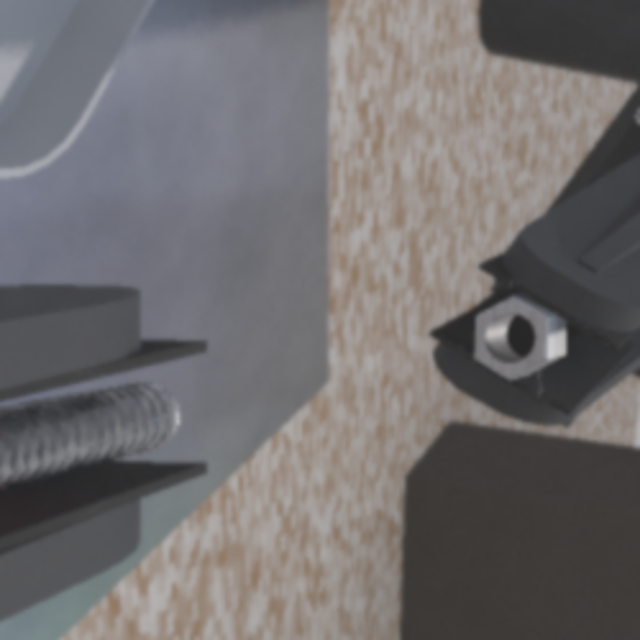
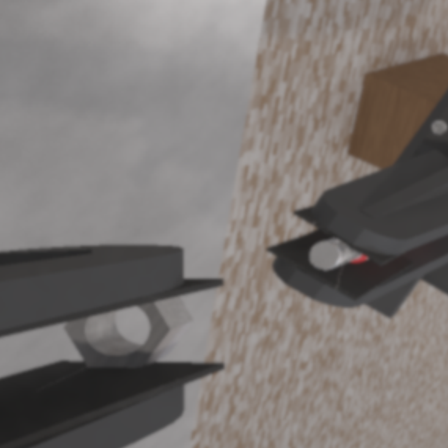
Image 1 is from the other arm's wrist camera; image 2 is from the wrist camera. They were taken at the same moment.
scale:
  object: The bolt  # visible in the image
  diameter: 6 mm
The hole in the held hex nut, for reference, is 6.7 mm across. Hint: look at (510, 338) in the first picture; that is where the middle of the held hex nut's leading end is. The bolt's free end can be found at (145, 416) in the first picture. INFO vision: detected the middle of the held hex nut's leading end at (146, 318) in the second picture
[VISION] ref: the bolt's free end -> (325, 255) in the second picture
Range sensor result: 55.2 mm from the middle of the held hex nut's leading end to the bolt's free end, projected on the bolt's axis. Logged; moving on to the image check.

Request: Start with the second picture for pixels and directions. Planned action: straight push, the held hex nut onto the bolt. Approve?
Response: Yes. It's lined up and straight, so guide it straight on.
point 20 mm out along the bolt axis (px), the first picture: (318, 380)
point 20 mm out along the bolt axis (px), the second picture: (278, 271)
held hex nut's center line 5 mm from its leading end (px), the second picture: (118, 328)
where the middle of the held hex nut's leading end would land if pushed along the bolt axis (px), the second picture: (325, 257)
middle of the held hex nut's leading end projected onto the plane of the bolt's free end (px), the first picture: (148, 413)
